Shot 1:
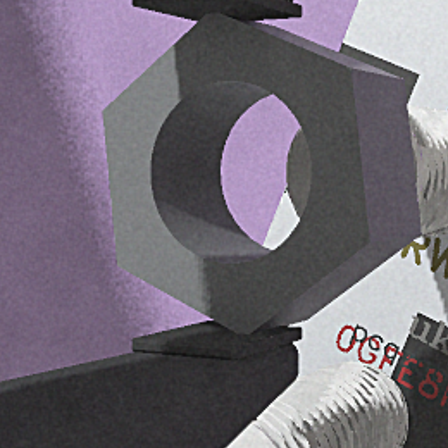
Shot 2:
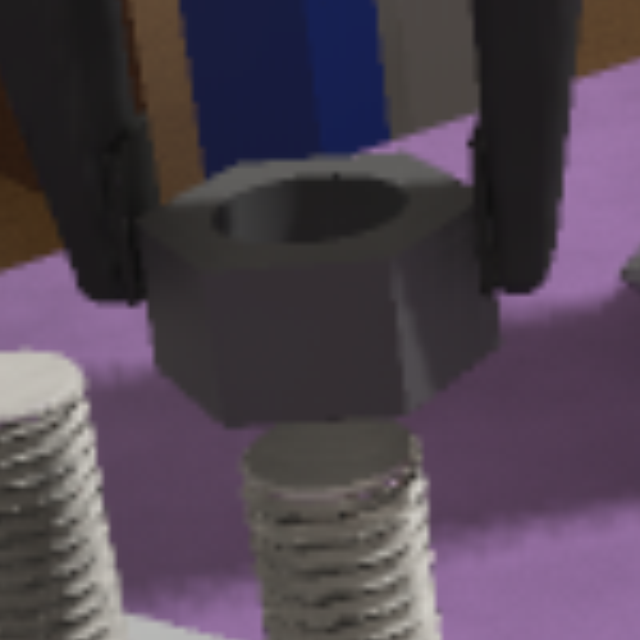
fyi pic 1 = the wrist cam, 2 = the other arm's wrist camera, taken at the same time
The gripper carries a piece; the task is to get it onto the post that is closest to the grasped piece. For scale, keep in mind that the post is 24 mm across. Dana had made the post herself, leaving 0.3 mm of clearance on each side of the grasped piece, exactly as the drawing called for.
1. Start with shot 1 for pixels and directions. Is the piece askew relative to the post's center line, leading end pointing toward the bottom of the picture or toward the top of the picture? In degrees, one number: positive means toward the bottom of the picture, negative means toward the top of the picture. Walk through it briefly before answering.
Leading end at (292, 172)
20 mm back along its center line: (229, 172)
If it were straight, that would be at (230, 172)
The difference has a component of 0.3 px toward the top of the picture
At about 7.43 px/mm, that's 0.3 / 7.43 = 0.0 mm
Its back end leans asin(0.0 / 20) = 0° that way
So: 0
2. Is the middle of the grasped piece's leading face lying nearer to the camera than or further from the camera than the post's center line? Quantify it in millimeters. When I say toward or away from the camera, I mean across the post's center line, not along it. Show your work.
Shot 1: leading end at (292, 172), post at (350, 172)
Shot 2: leading end at (327, 358), post at (328, 449)
Let g be the gap along the axis, d the offset away from shot 1's camera, and s the offset downward in shot 1
s ≈ 0.0 mm
In shot 1 it looks 8.7 mm out along the axis: 0.37 g + 0.93 d = 8.7
In shot 2 it looks 11.5 mm out along the axis: 0.9 g + 0.43 d + 0.11 s = 11.5
Solving: g = 10.3 mm, d = 5.3 mm
So: 5.3 mm further
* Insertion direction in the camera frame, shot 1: [0.46, 0.00, 0.89]
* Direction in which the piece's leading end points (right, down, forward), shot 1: [0.47, 0.00, 0.89]
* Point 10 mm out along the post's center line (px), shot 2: (320, 378)
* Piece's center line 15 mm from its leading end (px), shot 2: (314, 248)
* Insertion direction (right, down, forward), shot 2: [0.09, 0.89, 0.44]
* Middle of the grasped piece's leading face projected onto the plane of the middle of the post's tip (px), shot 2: (336, 430)
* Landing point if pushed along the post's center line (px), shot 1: (319, 172)
